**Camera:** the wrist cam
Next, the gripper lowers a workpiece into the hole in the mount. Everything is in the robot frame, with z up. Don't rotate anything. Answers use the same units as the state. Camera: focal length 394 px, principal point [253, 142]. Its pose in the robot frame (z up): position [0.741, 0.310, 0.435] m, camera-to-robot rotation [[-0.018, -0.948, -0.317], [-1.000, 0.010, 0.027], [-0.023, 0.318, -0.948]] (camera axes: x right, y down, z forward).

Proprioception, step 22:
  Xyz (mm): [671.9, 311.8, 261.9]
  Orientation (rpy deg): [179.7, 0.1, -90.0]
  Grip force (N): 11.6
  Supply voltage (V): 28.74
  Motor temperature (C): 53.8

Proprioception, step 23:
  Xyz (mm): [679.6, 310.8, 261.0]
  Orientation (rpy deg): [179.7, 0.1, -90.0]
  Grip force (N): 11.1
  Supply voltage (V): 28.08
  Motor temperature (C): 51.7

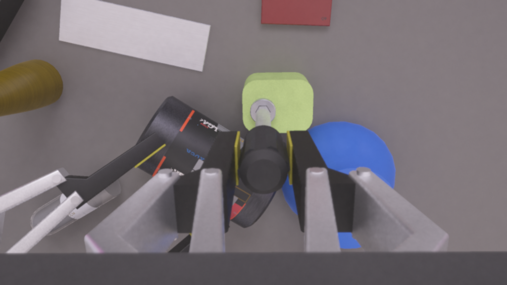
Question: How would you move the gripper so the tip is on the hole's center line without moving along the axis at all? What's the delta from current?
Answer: [-0.2, 0.0, 0.0]
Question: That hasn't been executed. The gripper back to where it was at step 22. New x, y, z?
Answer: [671.9, 311.8, 261.9]
